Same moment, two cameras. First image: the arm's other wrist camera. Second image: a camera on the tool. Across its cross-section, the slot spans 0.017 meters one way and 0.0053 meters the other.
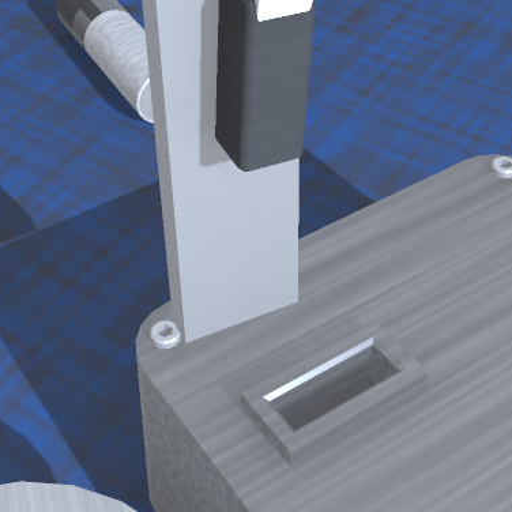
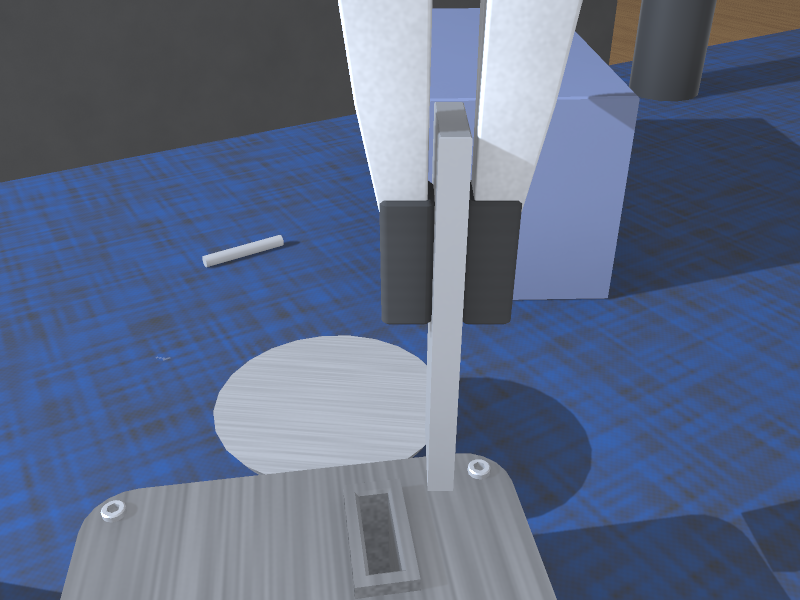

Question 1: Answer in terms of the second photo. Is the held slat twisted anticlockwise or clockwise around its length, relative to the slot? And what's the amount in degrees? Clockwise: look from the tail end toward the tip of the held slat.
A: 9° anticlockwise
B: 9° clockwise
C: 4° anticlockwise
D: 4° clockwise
B

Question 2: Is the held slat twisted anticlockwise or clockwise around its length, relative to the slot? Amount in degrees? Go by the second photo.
9° clockwise

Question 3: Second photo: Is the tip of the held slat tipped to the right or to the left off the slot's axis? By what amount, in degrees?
1° left

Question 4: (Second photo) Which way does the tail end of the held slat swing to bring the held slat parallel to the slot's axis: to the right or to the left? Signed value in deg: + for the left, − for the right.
1

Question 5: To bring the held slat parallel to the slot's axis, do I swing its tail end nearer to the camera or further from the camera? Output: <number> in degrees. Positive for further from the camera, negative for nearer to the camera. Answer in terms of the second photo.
-1

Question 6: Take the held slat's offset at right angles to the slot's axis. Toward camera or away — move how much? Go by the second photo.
9.3 mm toward the camera.

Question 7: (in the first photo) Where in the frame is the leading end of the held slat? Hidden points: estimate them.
(235, 312)

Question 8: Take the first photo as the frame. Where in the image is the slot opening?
(335, 382)

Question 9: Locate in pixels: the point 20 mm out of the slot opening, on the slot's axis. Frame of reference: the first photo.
(344, 271)

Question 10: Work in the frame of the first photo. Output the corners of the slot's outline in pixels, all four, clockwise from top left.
(269, 398), (373, 341), (399, 367), (294, 427)

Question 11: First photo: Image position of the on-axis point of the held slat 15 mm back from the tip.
(231, 225)

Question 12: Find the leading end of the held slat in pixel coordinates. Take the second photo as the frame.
(438, 458)

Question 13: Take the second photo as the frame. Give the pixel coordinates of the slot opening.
(379, 529)

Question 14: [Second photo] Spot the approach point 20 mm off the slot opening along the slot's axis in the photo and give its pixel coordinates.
(376, 440)

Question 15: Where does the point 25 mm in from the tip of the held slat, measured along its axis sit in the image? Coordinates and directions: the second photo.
(443, 339)

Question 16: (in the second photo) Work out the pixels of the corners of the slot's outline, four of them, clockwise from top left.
(358, 494), (387, 490), (402, 568), (369, 572)

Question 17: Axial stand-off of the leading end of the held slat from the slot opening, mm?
7.2 mm

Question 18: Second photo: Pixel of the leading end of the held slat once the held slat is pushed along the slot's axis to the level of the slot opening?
(437, 488)

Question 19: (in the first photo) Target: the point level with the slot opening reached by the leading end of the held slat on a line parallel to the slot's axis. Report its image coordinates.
(235, 349)

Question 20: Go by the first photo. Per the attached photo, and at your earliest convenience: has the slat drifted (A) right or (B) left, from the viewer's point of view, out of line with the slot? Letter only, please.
B
